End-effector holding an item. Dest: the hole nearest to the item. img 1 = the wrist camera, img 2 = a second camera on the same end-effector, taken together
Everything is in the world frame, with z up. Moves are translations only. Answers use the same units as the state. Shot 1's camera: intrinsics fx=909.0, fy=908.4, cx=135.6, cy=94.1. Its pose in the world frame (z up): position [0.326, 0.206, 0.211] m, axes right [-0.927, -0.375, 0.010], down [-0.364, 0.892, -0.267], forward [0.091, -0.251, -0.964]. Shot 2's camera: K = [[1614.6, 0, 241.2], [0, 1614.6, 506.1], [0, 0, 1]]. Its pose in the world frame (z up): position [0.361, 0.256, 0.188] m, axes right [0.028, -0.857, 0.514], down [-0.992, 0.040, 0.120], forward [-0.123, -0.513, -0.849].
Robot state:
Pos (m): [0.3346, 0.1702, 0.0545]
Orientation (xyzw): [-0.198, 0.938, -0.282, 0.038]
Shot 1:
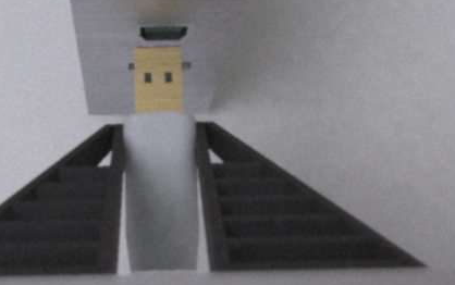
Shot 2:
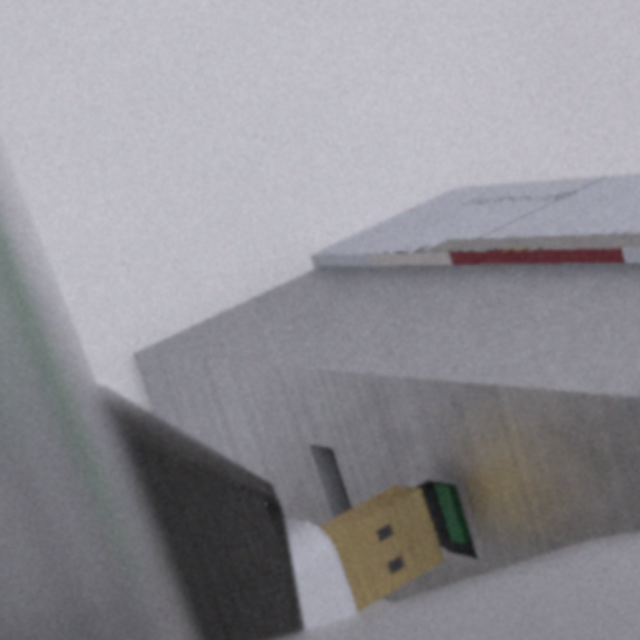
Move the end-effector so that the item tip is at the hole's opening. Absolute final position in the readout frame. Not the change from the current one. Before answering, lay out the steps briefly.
Now at [0.3346, 0.1702, 0.0545]
Move by [0.0003, -0.0033, 0.0008]
x: 0.3346 + 0.0003 = 0.3349
y: 0.1702 - 0.0033 = 0.1669
z: 0.0545 + 0.0008 = 0.0553
Final answer: [0.3349, 0.1669, 0.0553]
